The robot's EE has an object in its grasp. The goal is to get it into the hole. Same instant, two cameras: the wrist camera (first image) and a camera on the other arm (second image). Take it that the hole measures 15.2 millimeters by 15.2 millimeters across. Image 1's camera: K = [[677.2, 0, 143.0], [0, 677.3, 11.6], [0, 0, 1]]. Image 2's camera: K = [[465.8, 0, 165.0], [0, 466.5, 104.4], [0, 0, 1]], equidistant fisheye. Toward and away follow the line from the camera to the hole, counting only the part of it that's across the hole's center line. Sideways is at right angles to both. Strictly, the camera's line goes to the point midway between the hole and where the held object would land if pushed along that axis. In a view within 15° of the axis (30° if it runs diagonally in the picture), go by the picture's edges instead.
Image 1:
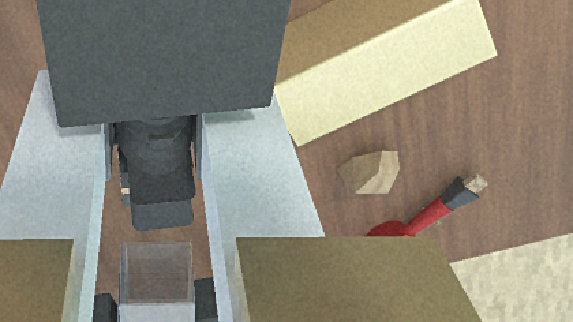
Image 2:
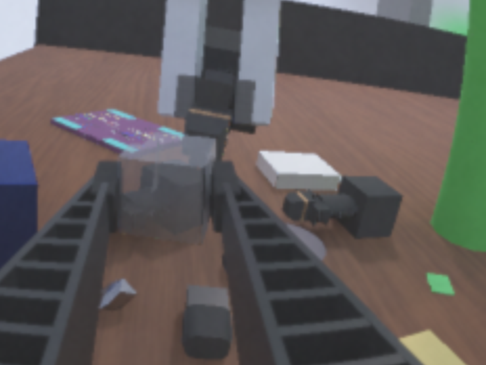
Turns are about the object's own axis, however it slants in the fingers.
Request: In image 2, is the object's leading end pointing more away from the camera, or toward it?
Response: toward
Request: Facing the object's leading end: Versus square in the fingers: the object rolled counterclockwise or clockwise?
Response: clockwise
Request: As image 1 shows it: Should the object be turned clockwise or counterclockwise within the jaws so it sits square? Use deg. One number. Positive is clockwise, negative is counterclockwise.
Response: 6
